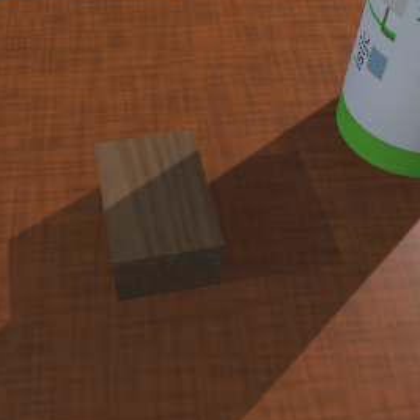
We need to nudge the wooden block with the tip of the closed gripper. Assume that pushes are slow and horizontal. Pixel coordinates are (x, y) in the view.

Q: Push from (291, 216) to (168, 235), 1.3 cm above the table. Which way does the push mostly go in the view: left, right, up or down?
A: left

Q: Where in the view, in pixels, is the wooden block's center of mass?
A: (156, 212)

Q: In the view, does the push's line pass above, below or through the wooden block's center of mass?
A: Below it

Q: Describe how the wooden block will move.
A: It slides, and turns clockwise by about 35° (seen from above).
